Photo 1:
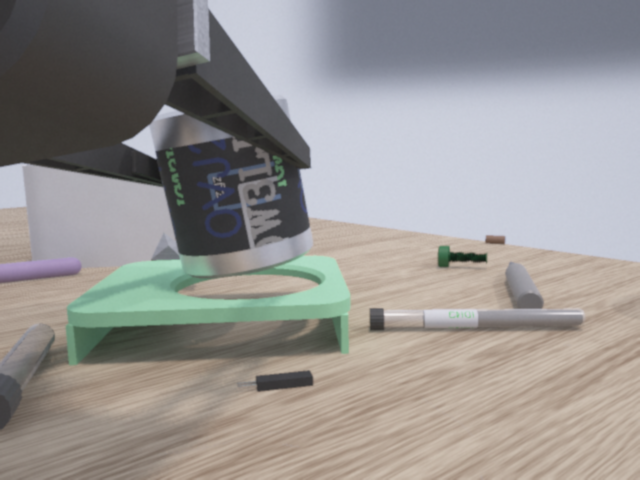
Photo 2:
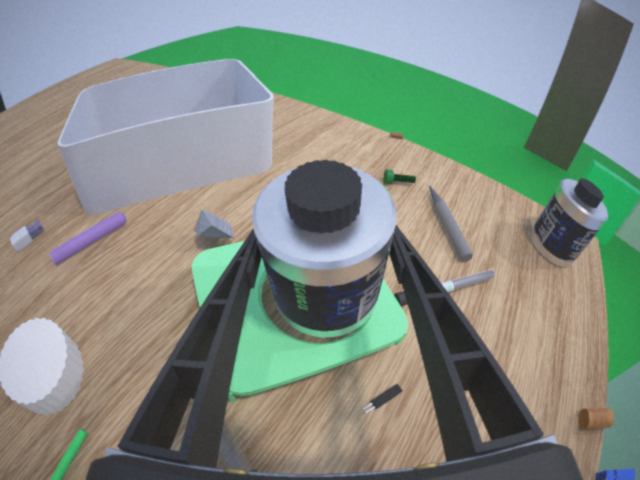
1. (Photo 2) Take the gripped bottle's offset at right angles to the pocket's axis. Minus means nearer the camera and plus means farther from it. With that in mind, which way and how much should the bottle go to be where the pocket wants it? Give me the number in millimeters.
+6.2 mm

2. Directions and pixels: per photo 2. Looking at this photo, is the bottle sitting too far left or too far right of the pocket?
It's sitting too far right.

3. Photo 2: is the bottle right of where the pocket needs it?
yes

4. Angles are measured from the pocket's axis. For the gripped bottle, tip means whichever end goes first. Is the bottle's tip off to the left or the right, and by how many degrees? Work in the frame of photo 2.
The right, 6.7°

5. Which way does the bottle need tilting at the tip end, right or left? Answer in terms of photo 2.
Left

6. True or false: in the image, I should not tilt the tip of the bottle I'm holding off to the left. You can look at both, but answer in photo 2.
False

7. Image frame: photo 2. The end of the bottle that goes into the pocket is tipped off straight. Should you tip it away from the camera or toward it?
toward

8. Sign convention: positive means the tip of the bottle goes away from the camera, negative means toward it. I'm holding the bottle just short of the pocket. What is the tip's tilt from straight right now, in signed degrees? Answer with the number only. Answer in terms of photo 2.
6.1
